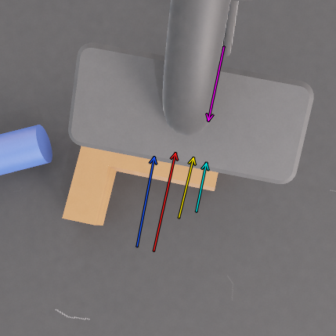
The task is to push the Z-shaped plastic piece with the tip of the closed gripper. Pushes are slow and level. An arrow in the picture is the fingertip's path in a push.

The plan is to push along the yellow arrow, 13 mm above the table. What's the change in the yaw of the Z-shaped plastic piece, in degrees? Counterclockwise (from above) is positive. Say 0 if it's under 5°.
23
